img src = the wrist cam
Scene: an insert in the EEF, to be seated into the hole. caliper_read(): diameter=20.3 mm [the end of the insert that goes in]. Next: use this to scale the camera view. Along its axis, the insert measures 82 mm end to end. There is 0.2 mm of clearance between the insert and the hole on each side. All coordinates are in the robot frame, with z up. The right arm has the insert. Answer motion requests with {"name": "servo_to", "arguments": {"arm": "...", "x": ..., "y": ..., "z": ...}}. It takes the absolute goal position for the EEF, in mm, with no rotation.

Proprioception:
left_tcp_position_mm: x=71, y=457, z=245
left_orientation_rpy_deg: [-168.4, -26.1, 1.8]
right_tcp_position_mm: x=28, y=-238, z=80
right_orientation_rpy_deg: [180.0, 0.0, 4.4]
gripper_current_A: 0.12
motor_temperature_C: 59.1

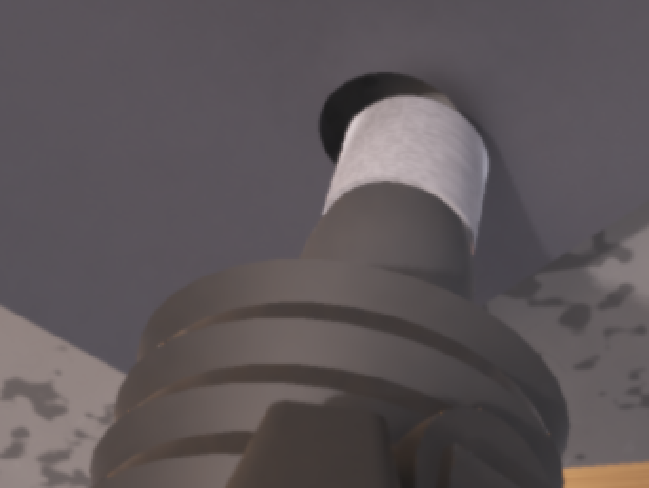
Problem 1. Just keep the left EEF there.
{"name": "servo_to", "arguments": {"arm": "left", "x": 71, "y": 457, "z": 245}}

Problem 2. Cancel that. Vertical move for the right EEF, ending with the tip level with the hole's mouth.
{"name": "servo_to", "arguments": {"arm": "right", "x": 28, "y": -238, "z": 78}}

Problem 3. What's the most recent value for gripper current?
0.12 A
